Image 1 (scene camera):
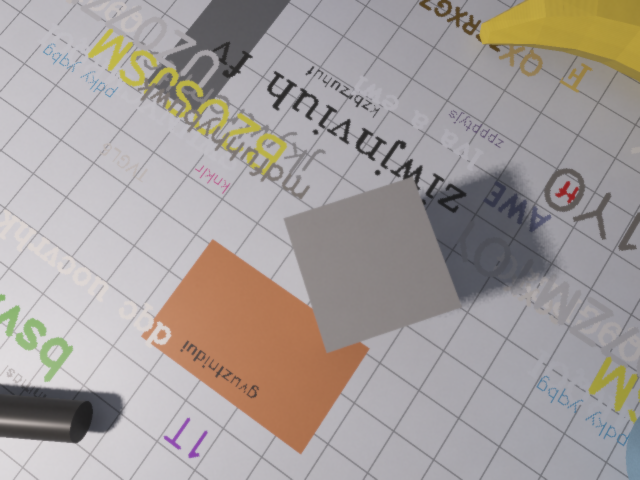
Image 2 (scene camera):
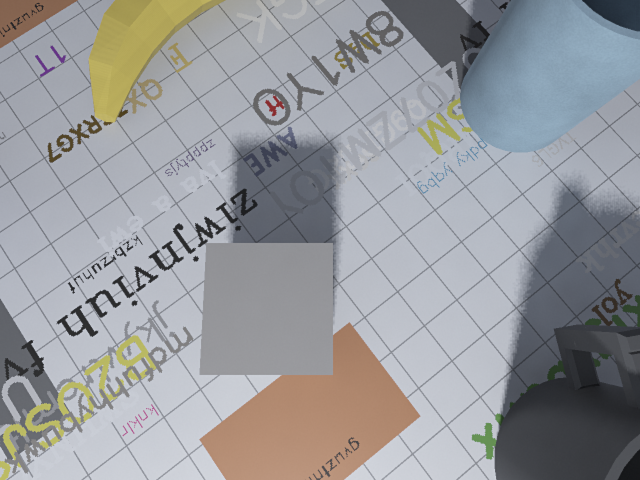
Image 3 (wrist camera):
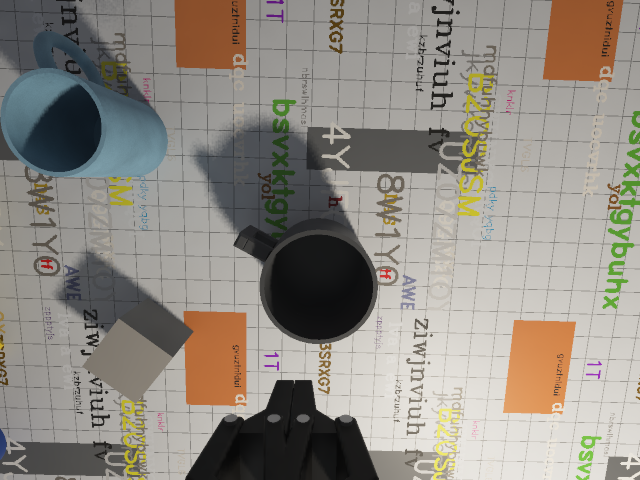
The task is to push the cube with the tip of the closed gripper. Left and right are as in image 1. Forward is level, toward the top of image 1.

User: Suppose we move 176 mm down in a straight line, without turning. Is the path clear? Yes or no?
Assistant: No
